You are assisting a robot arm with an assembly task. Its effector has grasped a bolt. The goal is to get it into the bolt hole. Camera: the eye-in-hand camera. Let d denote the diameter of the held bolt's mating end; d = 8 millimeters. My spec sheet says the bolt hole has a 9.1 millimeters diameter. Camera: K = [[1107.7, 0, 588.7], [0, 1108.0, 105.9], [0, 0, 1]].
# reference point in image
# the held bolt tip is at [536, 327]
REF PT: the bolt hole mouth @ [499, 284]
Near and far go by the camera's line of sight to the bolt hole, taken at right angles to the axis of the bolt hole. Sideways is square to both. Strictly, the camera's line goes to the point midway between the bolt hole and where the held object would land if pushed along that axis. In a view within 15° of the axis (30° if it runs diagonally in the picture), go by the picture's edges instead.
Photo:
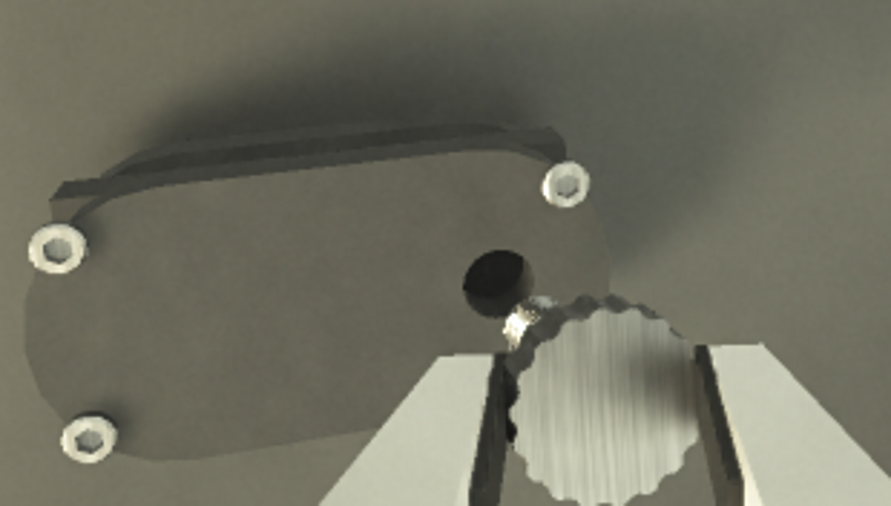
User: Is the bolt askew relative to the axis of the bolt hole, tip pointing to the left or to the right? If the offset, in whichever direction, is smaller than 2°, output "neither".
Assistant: left
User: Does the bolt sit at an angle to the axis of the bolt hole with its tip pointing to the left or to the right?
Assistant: left
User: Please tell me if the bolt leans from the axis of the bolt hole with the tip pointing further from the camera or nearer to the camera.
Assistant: further
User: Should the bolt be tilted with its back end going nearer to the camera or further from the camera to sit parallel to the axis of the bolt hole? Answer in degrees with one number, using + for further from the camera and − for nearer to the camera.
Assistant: 4.8
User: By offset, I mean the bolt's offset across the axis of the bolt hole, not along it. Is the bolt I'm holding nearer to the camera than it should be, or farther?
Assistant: It's farther than it should be.
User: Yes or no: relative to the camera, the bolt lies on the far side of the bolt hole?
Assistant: Yes
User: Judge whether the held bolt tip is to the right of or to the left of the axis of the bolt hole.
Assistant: right
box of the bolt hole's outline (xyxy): [463, 249, 534, 318]
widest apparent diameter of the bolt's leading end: 67 px
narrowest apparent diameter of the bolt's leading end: 61 px
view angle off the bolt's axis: 21.8°
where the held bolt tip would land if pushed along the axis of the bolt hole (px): [518, 294]
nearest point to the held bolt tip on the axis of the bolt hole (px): [516, 317]
